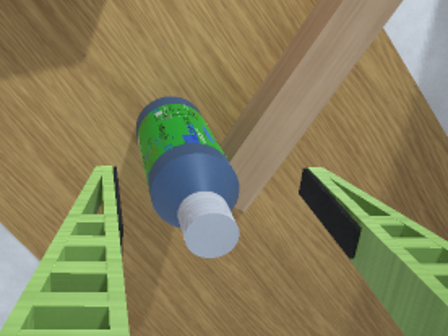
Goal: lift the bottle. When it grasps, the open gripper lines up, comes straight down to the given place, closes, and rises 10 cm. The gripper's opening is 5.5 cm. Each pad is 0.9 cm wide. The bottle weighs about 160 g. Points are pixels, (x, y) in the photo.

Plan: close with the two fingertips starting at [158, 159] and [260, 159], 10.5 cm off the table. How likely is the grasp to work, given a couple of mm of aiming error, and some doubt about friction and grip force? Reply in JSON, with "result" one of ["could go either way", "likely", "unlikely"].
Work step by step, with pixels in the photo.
Way in: clear.
Between the pads: nothing. They close 1.3 cm to the side of it.
Answer: {"result": "unlikely"}
